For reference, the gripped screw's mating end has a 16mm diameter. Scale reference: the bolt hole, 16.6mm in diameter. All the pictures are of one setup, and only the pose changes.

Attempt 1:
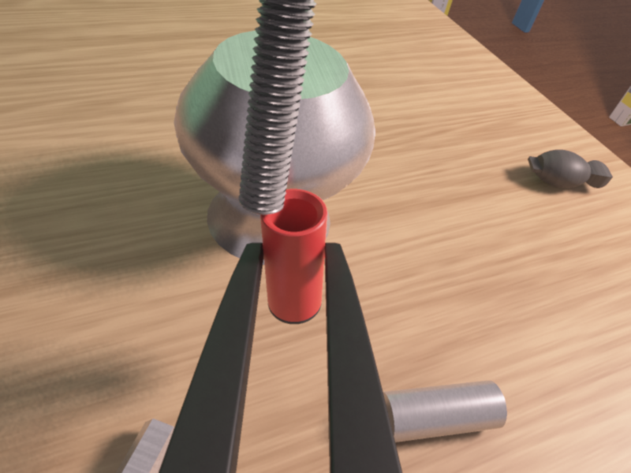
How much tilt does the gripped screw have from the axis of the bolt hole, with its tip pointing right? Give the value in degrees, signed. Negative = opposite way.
-10
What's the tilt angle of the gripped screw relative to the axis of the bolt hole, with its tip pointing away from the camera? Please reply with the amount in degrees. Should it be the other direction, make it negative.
-12
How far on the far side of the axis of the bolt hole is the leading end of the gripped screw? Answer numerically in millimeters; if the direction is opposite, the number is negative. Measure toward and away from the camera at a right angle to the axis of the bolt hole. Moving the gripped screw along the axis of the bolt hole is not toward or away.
2.2
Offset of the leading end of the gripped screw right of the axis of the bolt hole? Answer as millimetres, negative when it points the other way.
-11.1
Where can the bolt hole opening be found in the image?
[293, 210]
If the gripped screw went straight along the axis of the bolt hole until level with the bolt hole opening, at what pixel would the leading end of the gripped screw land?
[261, 207]

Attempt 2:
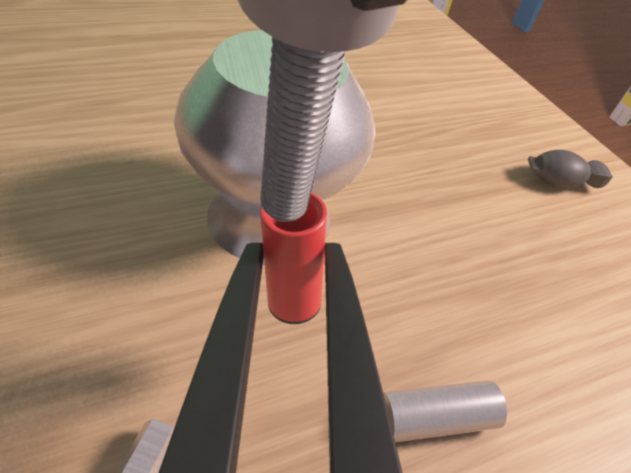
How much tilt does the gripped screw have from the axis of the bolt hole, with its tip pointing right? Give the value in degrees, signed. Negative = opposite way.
-6
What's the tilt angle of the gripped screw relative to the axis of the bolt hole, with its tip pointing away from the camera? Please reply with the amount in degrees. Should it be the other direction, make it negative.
15
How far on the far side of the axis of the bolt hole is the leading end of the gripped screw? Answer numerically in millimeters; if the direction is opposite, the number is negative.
-4.3
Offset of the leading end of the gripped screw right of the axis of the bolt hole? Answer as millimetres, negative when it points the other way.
-3.1
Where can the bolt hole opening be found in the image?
[293, 210]
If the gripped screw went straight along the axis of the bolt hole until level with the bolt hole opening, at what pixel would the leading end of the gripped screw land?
[284, 219]

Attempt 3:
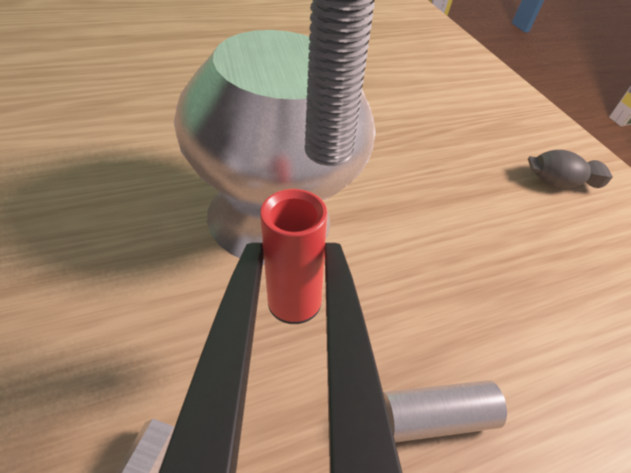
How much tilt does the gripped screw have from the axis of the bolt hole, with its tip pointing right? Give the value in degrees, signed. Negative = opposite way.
-1
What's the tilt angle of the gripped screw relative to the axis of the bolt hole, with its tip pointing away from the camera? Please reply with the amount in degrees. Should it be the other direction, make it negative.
3
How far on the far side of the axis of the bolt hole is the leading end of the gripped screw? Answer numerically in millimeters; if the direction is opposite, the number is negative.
5.5
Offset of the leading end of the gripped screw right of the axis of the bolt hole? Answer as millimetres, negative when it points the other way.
11.1
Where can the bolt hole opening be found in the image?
[293, 210]
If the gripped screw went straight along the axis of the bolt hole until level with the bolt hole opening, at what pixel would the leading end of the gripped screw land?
[325, 200]

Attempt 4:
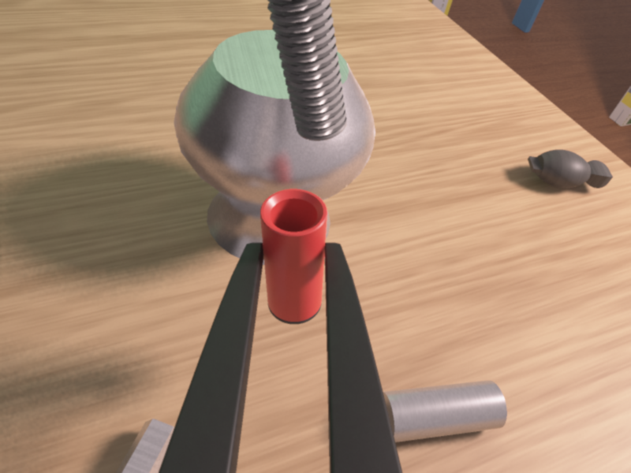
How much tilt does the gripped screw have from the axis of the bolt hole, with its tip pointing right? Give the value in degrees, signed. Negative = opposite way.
11
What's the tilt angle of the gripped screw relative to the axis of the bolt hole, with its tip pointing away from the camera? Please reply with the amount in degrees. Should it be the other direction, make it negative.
0
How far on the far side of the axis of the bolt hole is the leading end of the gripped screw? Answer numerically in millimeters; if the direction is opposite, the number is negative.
5.4
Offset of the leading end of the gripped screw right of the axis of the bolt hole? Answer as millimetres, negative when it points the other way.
8.6
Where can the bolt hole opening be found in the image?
[293, 210]
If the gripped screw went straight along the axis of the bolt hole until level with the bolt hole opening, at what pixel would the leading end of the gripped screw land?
[318, 200]

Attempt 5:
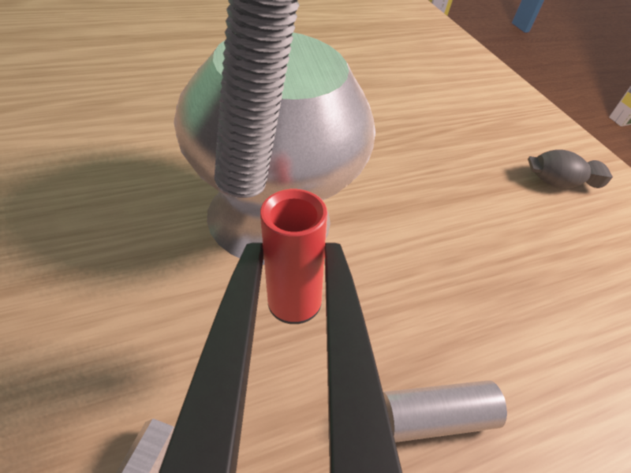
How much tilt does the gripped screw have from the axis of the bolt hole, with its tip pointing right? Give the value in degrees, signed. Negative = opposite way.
-11
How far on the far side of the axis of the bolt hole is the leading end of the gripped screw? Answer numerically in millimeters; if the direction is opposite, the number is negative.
-5.7
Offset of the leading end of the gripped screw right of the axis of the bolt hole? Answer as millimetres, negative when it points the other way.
-16.6
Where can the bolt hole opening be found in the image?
[293, 210]
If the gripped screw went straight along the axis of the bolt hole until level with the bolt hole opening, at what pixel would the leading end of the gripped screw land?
[245, 225]

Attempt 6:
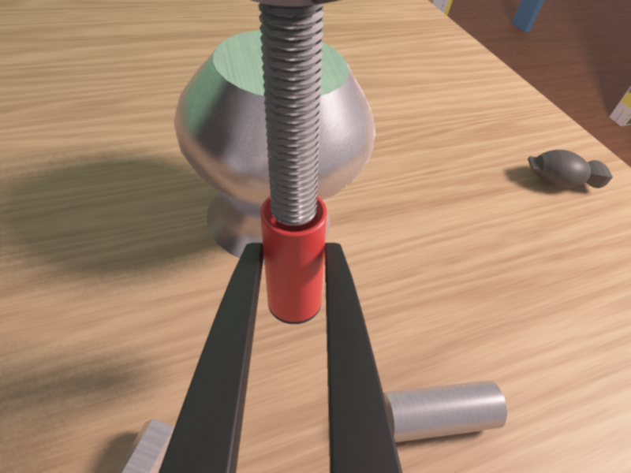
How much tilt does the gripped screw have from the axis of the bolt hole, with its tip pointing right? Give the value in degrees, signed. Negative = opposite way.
0
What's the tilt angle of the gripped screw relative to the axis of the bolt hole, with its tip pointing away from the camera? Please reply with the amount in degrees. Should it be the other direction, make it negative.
0
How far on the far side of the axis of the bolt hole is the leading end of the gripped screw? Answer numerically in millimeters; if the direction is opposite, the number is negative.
0.0
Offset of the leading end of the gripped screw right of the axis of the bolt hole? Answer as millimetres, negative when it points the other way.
0.0
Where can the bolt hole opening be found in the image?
[293, 210]
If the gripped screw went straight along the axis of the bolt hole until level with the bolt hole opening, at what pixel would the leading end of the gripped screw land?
[293, 210]

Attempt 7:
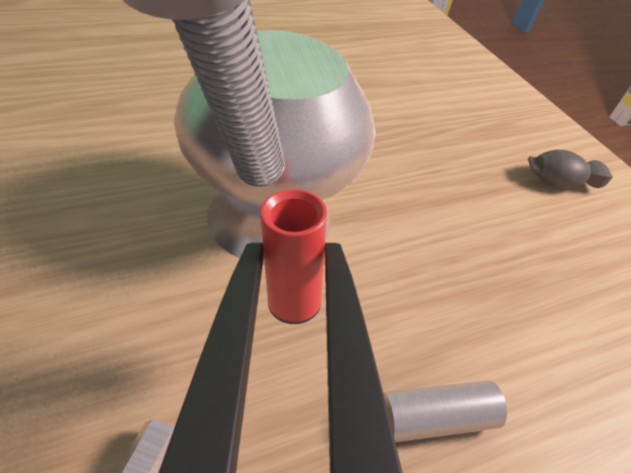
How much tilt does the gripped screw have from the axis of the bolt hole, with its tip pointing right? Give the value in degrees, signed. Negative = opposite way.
6
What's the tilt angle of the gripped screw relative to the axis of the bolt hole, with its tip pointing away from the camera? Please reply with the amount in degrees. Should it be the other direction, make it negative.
21
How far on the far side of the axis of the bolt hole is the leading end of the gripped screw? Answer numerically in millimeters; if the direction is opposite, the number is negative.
3.2
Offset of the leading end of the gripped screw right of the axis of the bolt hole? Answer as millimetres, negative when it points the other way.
-10.2
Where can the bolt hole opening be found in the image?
[293, 210]
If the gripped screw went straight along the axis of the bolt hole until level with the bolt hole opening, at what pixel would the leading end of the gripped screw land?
[263, 205]

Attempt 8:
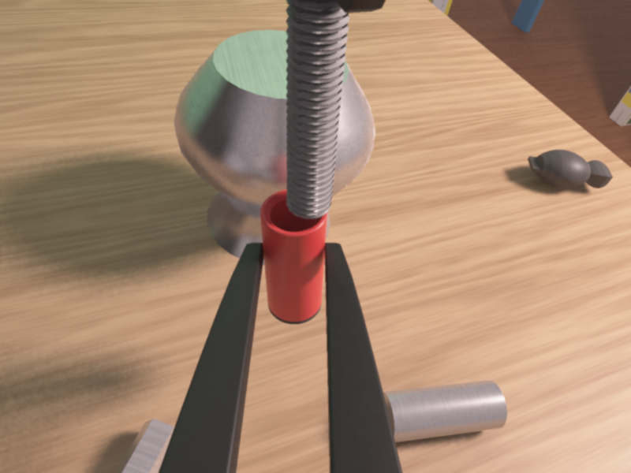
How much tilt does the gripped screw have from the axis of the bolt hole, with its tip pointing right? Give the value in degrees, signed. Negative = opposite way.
-1
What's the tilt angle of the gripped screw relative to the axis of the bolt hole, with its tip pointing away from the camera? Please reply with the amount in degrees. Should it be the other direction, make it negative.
0
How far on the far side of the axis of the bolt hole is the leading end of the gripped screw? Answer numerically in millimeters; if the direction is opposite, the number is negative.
2.7
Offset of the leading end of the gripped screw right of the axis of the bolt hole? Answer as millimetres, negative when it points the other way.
5.2
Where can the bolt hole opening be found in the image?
[293, 210]
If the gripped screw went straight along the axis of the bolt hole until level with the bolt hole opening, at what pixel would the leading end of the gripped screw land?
[308, 205]
